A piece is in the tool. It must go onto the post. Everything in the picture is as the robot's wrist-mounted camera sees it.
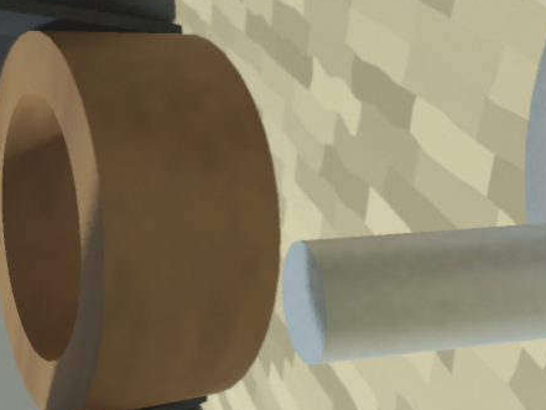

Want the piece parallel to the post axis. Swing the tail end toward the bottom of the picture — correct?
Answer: no
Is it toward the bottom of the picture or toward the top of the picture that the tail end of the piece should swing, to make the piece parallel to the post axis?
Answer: up
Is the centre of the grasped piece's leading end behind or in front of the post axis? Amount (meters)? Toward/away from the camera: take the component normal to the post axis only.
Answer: 0.0022 m in front
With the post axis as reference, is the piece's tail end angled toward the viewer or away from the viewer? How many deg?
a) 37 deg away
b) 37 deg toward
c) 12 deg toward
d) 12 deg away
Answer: c
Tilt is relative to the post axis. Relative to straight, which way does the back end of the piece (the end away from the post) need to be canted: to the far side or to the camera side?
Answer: Far side
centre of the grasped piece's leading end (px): (188, 213)
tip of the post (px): (302, 302)
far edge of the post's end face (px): (282, 300)
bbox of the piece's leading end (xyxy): [122, 34, 282, 391]
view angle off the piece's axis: 64 deg
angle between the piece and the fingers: 25 deg
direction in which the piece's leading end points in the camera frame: [0.89, -0.06, 0.45]
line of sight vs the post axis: 70 deg
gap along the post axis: 0.0097 m
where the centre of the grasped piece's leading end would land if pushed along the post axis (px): (303, 206)
